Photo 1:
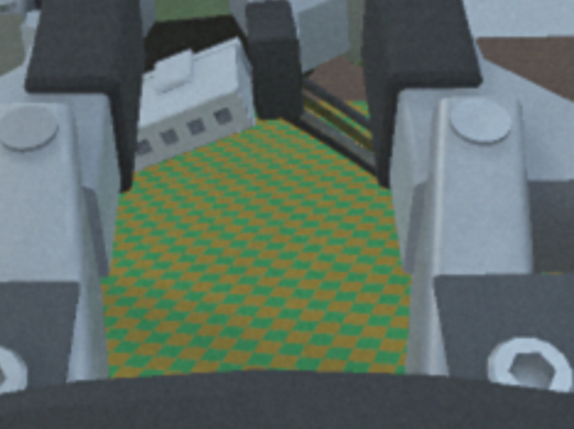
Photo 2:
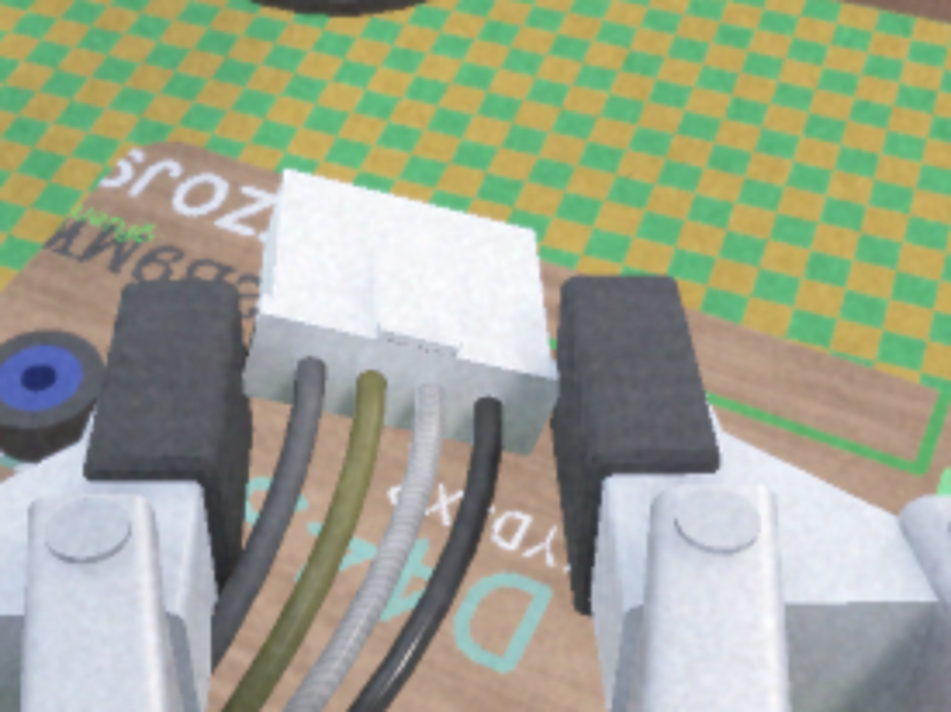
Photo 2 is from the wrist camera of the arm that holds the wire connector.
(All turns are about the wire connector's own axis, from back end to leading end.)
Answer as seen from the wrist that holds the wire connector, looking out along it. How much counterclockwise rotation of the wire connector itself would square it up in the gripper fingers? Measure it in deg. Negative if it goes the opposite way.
17
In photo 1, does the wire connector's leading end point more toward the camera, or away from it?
Toward
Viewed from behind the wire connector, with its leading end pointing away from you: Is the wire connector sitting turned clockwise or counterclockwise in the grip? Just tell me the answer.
Clockwise
